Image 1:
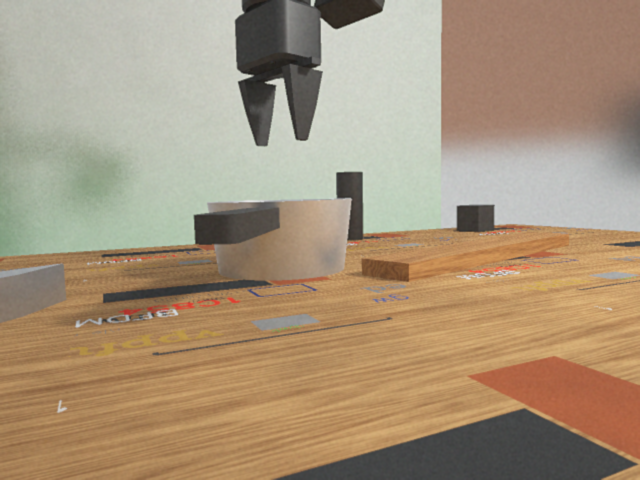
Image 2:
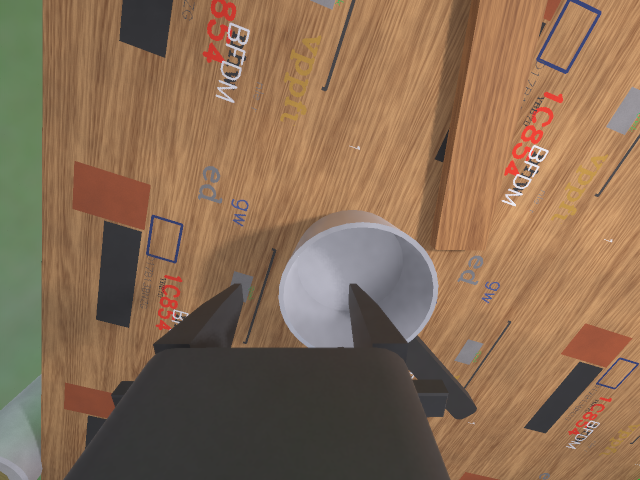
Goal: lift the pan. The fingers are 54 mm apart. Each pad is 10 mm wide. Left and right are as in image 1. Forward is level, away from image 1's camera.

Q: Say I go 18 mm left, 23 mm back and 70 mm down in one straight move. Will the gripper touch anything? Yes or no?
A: No
